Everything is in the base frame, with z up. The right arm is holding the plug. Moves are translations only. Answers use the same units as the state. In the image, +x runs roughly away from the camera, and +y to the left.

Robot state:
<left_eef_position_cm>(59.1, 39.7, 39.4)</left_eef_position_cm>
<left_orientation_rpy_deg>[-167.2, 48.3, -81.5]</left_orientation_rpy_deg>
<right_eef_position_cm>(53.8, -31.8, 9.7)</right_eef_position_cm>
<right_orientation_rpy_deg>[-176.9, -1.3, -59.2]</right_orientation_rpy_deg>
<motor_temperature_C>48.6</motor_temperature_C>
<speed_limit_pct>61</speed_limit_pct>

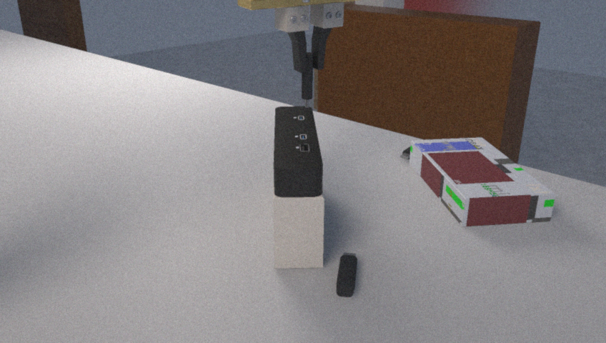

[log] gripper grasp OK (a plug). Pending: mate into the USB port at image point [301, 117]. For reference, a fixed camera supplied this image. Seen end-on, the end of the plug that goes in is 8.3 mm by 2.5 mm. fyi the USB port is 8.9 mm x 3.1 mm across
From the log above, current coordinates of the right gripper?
(53.8, -31.8, 9.7)

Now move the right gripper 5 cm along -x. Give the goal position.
(48.8, -31.8, 9.7)

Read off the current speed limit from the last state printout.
61%
